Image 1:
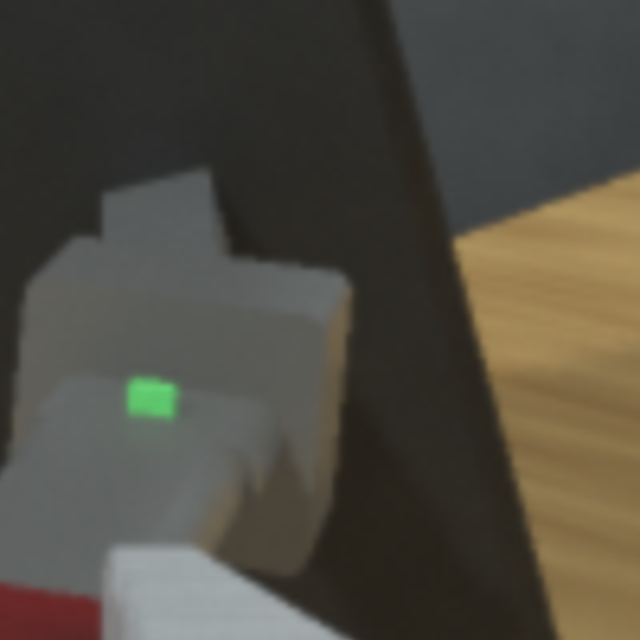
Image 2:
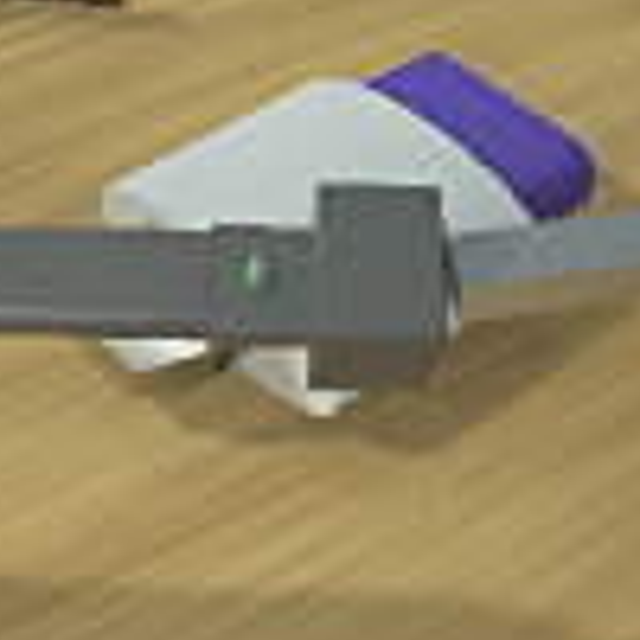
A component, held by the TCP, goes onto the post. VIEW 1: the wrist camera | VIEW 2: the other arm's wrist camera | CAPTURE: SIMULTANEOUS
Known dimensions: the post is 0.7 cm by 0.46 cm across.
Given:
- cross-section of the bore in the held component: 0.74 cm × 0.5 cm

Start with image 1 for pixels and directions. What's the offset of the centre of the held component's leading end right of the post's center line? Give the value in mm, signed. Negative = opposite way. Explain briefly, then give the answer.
Leading end at (197, 374), post at (172, 372)
Gap along the axis ≈ 1.8 mm
Pushed straight on, it lands at (196, 366)
Its miss has a component of 23.8 px right
Scale that way ≈ 18.59 px/mm
Offset = 23.8 / 18.59 = 1.3 mm
So: 1.3

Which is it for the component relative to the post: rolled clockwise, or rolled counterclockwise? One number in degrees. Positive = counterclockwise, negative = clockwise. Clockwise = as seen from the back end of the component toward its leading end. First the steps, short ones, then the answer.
Across its leading end, its midline runs from (55, 353) to (341, 396)
Matched to the post, that would run from (59, 404) to (337, 344)
So it's rolled about 20° clockwise
So: -20

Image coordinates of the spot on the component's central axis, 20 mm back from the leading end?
(136, 468)

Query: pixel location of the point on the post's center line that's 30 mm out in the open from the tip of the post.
(182, 534)

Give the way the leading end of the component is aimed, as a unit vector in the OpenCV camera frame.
[0.22, 0.02, 0.98]

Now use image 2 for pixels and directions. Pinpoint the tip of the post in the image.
(450, 278)

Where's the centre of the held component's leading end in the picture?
(435, 290)

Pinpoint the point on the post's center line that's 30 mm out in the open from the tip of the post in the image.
(126, 320)

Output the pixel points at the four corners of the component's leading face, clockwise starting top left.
(441, 181), (449, 339), (428, 396), (422, 248)

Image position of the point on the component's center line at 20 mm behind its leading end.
(215, 285)

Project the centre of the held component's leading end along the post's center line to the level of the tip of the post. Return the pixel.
(454, 288)
